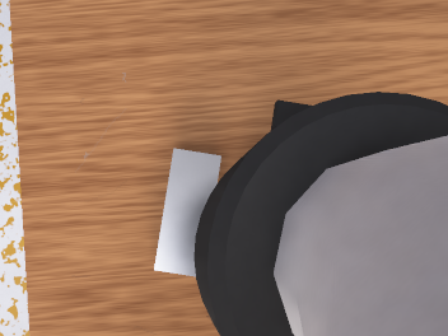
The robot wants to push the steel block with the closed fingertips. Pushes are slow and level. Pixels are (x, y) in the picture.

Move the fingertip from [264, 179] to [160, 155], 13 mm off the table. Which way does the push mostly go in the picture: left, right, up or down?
left

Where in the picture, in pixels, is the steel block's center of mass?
[186, 213]

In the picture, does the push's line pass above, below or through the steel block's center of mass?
Above it

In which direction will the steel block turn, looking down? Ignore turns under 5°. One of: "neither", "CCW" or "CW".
CCW
